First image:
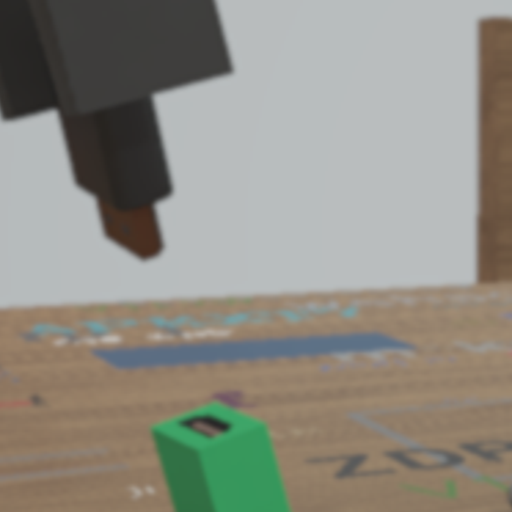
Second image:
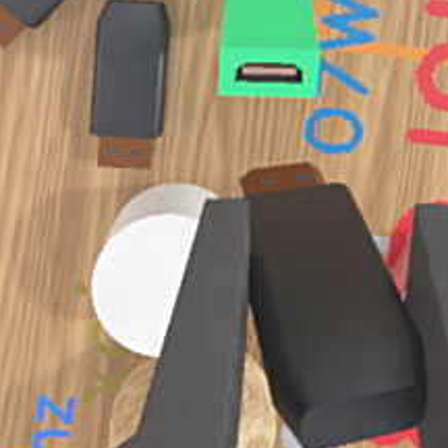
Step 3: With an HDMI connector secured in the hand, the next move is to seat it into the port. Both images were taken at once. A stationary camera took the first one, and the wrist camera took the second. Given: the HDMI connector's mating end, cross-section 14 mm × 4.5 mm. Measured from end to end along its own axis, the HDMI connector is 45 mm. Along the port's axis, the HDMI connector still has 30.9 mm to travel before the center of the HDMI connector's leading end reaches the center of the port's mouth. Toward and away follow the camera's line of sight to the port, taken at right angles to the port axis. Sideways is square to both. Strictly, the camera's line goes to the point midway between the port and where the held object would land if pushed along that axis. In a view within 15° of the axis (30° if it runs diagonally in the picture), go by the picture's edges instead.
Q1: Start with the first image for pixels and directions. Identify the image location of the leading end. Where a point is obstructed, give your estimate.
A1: (137,245)
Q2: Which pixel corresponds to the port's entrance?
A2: (207,425)
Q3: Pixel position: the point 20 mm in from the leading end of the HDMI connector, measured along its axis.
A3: (108,121)
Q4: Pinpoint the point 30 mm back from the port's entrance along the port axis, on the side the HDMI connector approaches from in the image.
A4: (155,243)
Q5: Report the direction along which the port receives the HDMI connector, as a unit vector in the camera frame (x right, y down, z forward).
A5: [0.19, 0.95, 0.25]
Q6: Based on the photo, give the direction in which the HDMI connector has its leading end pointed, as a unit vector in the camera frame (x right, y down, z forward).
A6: [0.08, 0.91, 0.40]
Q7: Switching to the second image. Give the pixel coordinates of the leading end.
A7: (279,175)
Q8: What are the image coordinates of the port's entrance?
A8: (269,72)
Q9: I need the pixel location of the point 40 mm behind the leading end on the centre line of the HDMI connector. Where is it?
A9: (351,380)
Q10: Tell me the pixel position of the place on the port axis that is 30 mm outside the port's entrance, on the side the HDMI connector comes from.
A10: (271,156)
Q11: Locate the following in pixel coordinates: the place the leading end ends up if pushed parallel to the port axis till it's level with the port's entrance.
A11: (275,86)
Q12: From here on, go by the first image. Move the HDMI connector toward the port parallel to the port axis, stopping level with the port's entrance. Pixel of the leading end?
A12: (191,434)
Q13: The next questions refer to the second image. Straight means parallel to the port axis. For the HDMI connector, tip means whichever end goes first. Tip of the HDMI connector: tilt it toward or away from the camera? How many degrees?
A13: Away, 2°
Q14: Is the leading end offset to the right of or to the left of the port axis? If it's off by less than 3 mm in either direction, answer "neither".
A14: neither
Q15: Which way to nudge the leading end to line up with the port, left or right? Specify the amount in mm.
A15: left, 1 mm
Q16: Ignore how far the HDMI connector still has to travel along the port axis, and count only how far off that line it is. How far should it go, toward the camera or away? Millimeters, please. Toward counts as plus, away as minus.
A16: +3 mm
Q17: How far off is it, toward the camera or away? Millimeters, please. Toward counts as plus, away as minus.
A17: -3 mm
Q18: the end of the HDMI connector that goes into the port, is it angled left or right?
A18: left
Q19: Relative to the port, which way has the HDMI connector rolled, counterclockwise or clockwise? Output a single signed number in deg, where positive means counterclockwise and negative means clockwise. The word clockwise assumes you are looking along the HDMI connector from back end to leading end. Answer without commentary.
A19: 2
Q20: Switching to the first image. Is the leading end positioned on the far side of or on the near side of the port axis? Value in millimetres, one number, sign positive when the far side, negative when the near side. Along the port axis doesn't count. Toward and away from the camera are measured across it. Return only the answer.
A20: -2
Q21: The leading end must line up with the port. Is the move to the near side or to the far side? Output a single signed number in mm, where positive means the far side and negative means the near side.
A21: 2
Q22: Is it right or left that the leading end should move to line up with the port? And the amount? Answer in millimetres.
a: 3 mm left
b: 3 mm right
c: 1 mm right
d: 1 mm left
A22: b
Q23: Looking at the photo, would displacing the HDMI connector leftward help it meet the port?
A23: No
